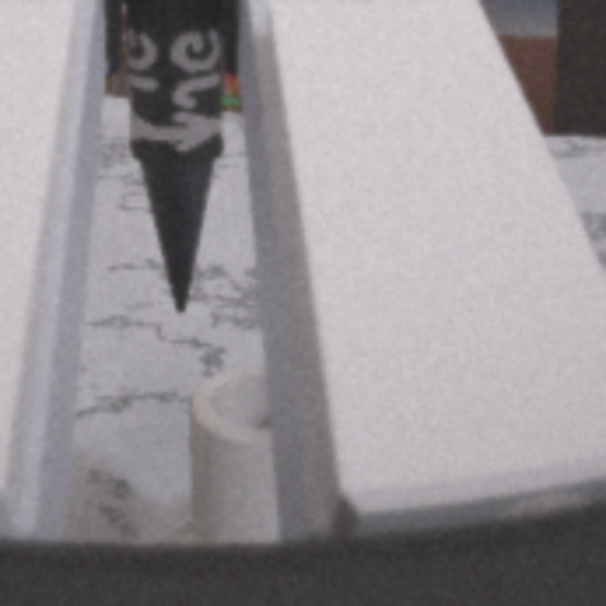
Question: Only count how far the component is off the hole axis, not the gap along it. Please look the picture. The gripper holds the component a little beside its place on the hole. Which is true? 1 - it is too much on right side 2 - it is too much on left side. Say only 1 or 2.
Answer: 2

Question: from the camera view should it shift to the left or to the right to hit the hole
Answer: to the right

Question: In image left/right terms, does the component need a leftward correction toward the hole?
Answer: No

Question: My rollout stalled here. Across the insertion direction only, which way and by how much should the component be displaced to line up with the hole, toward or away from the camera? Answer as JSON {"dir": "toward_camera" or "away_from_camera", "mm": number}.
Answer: {"dir": "toward_camera", "mm": 7.8}

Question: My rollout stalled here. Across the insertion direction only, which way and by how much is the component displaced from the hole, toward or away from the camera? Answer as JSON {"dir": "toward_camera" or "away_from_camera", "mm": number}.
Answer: {"dir": "away_from_camera", "mm": 7.8}

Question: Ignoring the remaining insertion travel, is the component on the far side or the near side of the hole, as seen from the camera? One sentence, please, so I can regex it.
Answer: It is on the far side.
